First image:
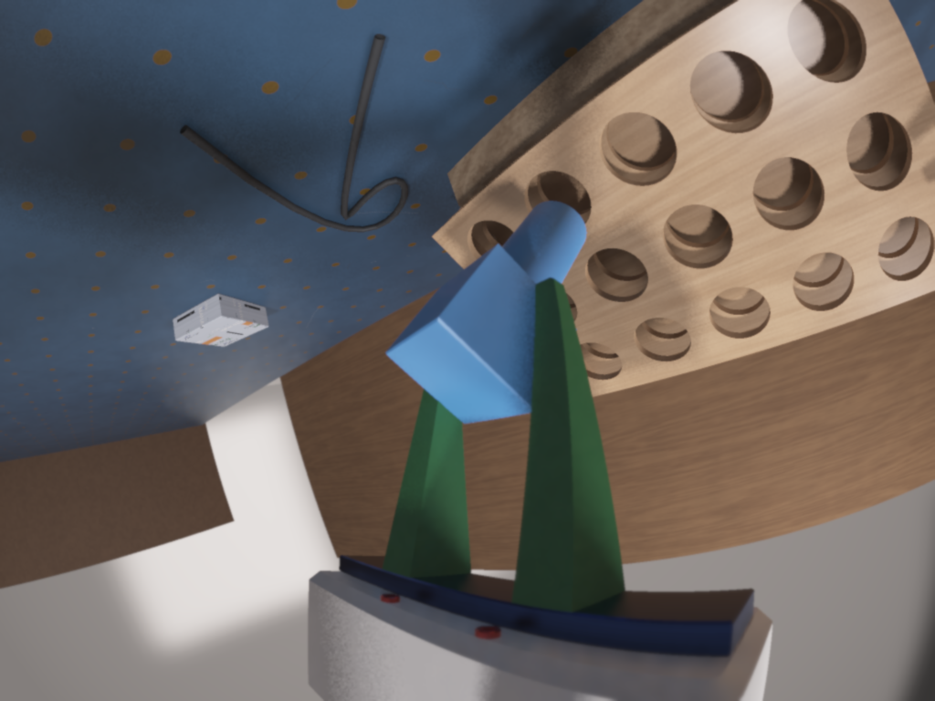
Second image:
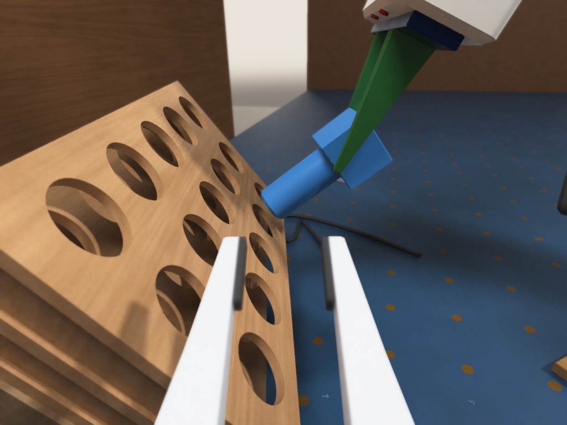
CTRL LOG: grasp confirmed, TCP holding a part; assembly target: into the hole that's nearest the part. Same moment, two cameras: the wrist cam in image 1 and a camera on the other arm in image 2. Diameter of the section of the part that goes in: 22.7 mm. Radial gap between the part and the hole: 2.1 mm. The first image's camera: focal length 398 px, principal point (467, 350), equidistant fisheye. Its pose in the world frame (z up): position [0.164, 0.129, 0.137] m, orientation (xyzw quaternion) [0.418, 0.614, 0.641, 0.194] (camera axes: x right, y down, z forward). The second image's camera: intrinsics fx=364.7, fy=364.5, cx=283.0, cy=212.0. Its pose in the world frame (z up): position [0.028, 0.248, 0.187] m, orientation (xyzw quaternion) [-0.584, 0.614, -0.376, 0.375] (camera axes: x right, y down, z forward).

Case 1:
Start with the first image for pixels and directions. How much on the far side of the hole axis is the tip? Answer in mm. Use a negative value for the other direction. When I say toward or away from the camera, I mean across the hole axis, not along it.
3.1
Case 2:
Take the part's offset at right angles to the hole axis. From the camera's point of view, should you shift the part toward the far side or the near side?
The near side
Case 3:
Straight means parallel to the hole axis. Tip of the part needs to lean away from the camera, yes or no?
Yes
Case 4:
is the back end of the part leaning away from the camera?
yes
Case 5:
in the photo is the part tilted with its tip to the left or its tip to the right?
right
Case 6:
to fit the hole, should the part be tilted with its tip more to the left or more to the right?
left
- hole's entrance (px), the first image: (557, 203)
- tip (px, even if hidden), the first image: (558, 225)
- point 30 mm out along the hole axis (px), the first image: (531, 241)
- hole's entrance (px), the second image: (265, 220)
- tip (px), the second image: (270, 206)
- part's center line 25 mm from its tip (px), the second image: (301, 183)
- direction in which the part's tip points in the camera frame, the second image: [-0.80, 0.58, 0.17]
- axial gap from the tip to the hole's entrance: 8.5 mm
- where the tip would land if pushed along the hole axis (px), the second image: (259, 213)
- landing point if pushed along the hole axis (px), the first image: (564, 215)
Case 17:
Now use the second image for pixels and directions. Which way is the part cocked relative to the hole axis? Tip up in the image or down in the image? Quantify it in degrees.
1 degree down
